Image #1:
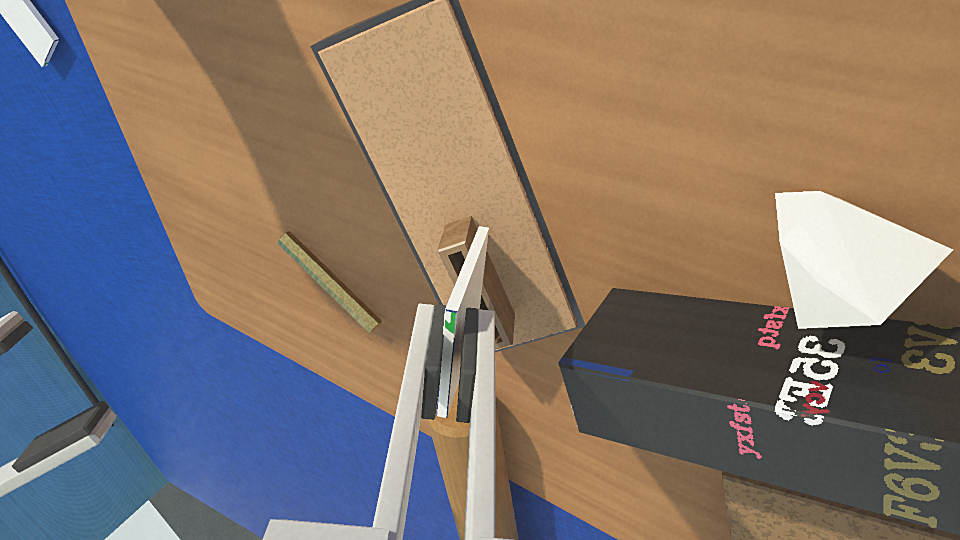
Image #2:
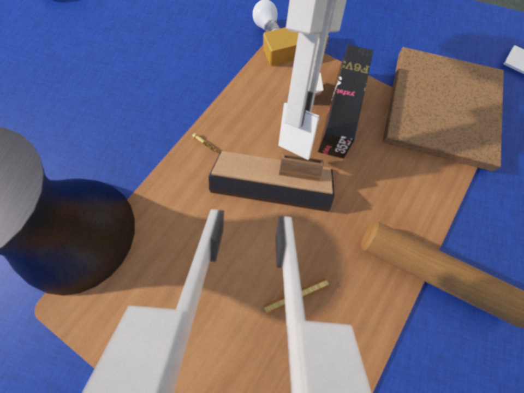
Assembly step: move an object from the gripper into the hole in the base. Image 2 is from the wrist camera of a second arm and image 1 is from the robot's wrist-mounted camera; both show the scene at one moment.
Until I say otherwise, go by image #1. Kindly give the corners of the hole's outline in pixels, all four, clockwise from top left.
(447, 255), (461, 250), (503, 341), (490, 345)

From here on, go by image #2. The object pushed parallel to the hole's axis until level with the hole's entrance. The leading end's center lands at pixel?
(293, 154)

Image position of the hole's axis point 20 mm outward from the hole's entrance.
(308, 132)

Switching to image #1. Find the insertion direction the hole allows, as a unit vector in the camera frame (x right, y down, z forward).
[0.08, -0.47, 0.88]

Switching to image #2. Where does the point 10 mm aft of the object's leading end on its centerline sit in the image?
(296, 139)

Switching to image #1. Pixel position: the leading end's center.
(478, 275)

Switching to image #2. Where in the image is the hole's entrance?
(302, 159)

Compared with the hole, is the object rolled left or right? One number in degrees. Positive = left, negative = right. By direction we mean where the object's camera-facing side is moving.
28.0

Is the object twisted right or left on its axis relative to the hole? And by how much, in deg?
28.0° left

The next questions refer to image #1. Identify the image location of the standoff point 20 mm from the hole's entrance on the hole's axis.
(467, 351)

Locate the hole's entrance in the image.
(476, 299)

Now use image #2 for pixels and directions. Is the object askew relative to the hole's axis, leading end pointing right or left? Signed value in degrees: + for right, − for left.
0.1

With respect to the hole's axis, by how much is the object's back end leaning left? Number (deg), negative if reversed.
0.1

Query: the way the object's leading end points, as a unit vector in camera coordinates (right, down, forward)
[-0.07, 0.70, 0.71]

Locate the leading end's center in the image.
(293, 151)

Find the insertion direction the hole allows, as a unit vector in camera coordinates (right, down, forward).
[-0.09, 0.77, 0.64]

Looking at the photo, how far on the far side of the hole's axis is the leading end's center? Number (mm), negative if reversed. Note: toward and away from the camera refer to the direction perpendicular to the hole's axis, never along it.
3.2

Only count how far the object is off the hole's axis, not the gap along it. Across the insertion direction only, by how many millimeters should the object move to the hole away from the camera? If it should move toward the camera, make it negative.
-3.2 mm

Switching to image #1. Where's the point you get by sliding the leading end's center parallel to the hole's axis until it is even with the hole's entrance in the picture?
(479, 270)

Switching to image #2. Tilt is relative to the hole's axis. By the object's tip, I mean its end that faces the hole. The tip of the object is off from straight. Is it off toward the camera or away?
away

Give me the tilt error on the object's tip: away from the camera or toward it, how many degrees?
Away from the camera, 5.7°

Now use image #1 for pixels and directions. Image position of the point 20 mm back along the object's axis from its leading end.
(459, 328)

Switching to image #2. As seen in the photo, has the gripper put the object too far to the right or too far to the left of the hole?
It has put it too far to the left.

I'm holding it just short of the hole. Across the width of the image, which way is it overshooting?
To the left.

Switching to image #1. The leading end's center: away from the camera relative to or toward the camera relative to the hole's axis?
toward
